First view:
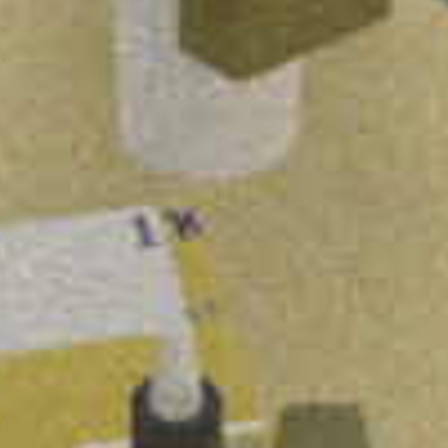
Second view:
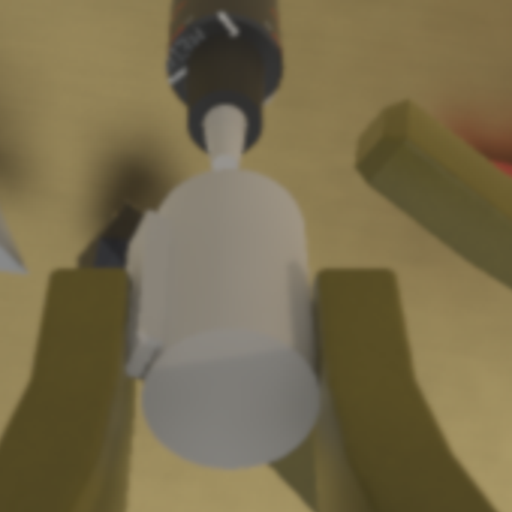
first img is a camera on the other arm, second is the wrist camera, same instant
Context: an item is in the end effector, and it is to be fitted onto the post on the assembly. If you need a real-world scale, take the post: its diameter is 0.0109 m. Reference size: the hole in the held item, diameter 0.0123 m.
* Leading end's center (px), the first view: (209, 129)
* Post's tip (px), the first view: (174, 325)
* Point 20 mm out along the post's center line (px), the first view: (170, 162)
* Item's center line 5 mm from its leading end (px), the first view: (208, 83)
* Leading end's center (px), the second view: (229, 232)
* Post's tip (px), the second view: (225, 166)
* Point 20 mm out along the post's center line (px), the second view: (225, 256)
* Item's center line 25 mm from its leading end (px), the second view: (230, 377)
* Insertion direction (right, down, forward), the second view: [0.00, -0.50, 0.86]
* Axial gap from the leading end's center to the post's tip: 21.9 mm
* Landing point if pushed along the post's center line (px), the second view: (228, 135)
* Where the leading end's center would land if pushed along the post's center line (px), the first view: (210, 308)
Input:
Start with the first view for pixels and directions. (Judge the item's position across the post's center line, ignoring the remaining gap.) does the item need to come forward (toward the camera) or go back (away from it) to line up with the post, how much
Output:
forward, 2.4 mm
